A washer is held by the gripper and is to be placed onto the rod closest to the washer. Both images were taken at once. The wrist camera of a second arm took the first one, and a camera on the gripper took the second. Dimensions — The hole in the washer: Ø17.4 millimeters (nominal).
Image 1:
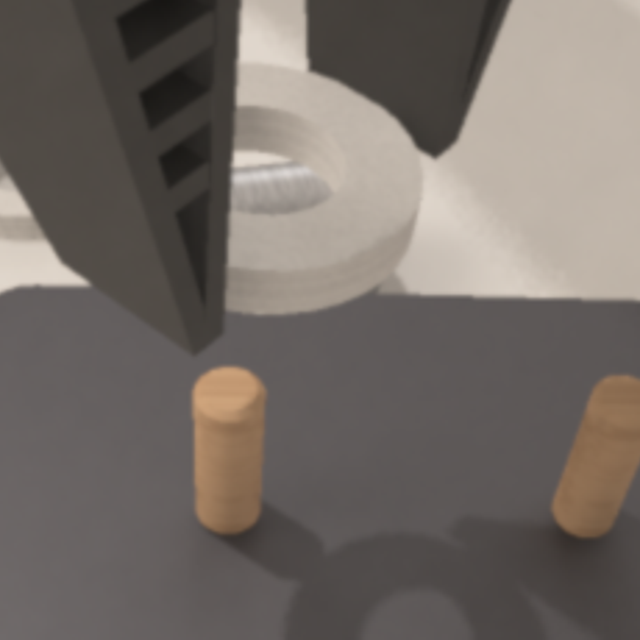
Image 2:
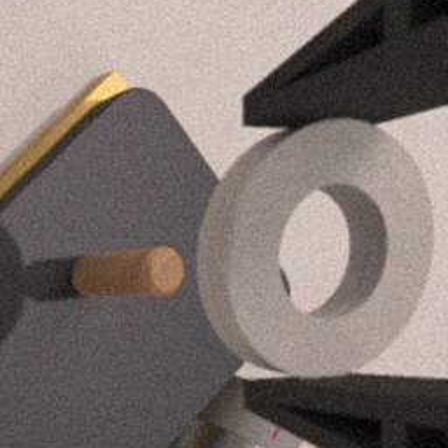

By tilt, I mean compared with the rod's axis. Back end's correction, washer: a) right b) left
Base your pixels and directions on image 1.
b

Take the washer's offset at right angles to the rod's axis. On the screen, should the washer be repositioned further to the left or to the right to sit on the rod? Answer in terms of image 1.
It should be repositioned further to the left.

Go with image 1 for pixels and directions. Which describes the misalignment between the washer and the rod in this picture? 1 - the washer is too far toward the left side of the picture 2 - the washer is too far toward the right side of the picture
2

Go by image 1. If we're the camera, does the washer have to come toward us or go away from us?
away from us

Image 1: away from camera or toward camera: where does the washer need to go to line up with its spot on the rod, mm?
away from camera, 3.6 mm

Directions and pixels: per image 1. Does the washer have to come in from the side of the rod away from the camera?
No

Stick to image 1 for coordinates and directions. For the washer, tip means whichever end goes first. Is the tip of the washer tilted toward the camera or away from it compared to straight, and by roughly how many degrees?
Toward the camera, 3°
